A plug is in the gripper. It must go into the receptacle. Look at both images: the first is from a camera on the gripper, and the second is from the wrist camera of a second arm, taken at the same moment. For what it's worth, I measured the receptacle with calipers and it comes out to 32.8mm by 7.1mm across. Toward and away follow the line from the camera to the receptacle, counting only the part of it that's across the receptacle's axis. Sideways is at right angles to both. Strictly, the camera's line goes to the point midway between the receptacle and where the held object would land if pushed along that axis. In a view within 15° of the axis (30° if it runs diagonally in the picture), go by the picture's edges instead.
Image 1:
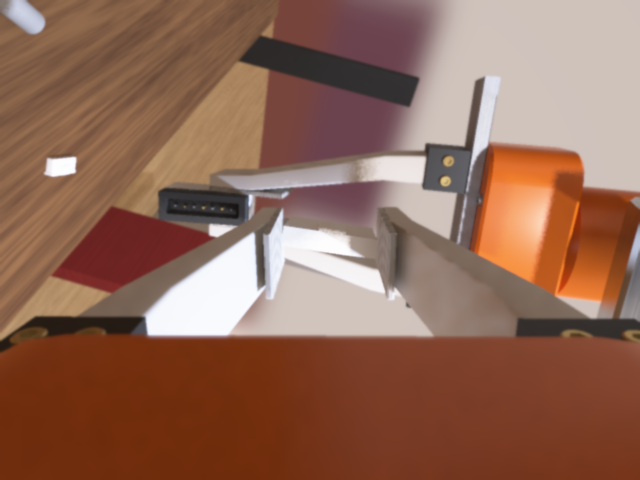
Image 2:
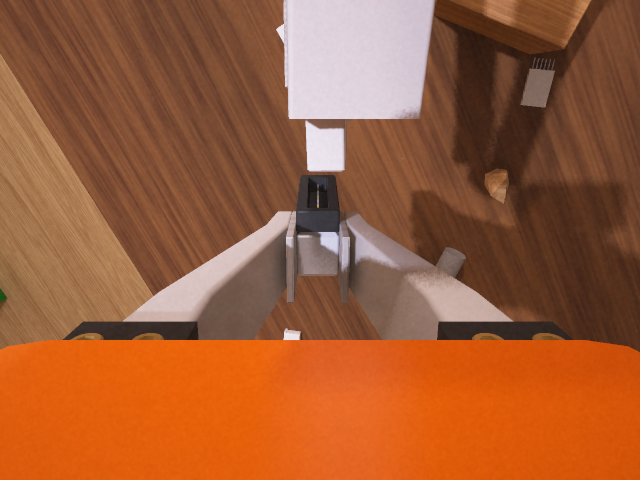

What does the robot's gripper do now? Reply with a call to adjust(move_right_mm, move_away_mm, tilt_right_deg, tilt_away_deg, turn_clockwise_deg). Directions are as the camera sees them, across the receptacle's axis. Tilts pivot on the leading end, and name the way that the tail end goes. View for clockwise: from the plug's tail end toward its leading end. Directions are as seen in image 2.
adjust(-3.3, 57.1, 2, 0, -4)
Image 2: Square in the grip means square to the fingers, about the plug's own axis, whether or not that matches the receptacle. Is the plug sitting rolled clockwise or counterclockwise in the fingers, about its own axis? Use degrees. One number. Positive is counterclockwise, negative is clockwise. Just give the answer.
-9
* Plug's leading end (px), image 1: (330, 230)
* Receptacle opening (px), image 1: (202, 208)
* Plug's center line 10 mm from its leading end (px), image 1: (330, 238)
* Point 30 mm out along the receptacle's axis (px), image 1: (180, 226)
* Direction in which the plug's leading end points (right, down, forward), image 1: [0.03, -0.31, 0.95]
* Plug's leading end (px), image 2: (330, 149)
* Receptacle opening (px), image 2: (317, 191)
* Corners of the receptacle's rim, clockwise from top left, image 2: (308, 177), (327, 177), (329, 207), (306, 207)
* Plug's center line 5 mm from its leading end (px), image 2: (330, 125)
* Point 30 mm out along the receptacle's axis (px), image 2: (317, 102)
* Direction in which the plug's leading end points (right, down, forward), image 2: [0.03, 0.91, 0.41]
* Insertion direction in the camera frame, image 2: [0.00, 0.91, 0.41]
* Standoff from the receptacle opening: 28.5 mm
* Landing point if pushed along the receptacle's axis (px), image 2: (329, 269)
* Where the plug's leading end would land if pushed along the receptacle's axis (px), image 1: (330, 212)
